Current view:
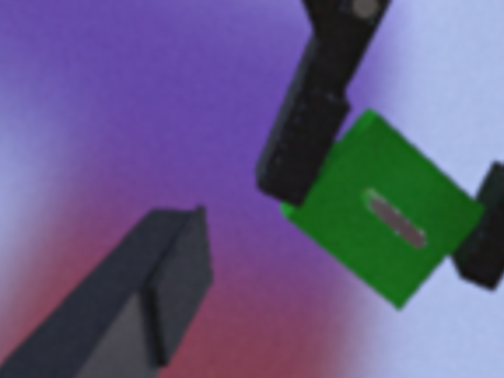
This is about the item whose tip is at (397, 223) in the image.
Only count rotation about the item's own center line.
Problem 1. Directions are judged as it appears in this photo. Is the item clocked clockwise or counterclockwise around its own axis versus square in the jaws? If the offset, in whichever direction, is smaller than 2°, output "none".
Clockwise
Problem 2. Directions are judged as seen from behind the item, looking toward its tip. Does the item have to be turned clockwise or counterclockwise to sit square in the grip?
Clockwise
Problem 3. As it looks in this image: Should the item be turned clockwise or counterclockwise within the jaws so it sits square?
Counterclockwise
